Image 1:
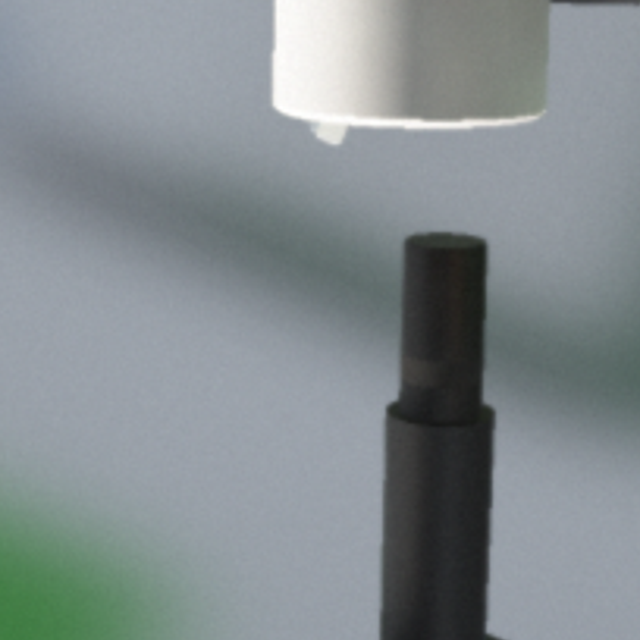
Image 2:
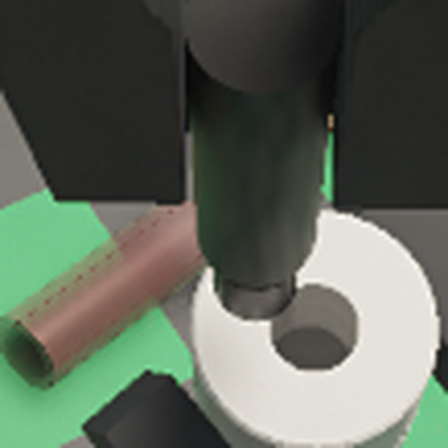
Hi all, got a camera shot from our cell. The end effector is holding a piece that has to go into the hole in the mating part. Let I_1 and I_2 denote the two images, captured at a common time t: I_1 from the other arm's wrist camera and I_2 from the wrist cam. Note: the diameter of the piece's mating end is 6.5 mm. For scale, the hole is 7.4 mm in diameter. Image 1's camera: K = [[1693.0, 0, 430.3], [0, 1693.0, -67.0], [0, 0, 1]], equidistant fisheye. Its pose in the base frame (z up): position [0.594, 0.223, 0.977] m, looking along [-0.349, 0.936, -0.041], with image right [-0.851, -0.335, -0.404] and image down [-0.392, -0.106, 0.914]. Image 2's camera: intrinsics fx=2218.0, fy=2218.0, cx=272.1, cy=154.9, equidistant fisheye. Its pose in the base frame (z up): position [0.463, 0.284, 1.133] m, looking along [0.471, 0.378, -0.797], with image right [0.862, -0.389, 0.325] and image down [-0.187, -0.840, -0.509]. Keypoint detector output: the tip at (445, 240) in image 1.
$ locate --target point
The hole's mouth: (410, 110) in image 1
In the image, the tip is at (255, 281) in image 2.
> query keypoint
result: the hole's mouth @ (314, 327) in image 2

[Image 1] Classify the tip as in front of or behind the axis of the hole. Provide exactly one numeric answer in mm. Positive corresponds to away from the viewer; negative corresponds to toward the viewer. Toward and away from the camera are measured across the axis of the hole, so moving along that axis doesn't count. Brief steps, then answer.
Image 1: tip at (445, 240), hole at (410, 110)
Image 2: tip at (255, 281), hole at (314, 327)
Let g be the gap along the axis, d the offset away from image 1's camera, and s the offset to the right in image 1
s ≈ 2.9 mm
In image 1 it looks 9.9 mm out along the axis: 0.99 g - 0.11 d = 9.9
In image 2 it looks -4.9 mm across the axis (right is positive): -0.77 d - 0.63 s = -4.9
Solving: g = 10.4 mm, d = 4.0 mm
Final answer: +4.0

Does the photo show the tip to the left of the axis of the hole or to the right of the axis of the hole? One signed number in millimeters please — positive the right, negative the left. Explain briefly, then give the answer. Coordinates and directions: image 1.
Tip at (445, 240), hole at (410, 110)
Gap along the axis ≈ 10.4 mm
Pushed straight in, it lands at (449, 105)
Its miss has a component of 39.3 px to the right
Scale that way ≈ 13.35 px/mm
Offset = 39.3 / 13.35 = 2.9 mm
Final answer: +2.9
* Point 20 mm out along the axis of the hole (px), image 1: (403, 372)
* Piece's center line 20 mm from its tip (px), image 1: (438, 485)
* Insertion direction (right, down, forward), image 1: [0.03, -1.00, -0.01]
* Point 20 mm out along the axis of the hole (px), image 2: (323, 257)
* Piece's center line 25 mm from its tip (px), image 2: (258, 177)
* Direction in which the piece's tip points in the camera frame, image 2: [-0.02, 0.33, 0.94]
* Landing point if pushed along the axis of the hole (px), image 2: (254, 316)

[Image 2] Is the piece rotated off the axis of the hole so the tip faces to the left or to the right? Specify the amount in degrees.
0°
